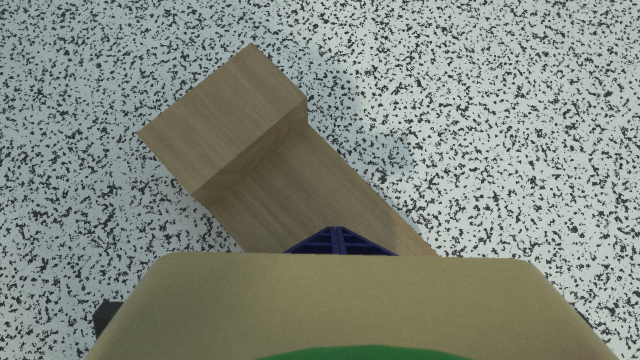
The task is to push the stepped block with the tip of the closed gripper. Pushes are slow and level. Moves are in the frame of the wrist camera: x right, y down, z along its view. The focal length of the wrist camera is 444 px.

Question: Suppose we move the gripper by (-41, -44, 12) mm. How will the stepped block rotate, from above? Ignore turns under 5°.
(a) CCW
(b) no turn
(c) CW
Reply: b

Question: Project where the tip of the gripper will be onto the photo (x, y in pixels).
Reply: (211, 102)

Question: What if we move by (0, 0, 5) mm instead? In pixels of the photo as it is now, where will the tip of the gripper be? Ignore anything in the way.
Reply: (334, 237)

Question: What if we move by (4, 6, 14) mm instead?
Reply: (345, 251)

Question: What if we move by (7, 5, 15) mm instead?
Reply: (352, 248)

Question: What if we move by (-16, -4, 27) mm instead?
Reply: (289, 217)

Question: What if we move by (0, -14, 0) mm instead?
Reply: (335, 192)

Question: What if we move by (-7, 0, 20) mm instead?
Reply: (314, 231)
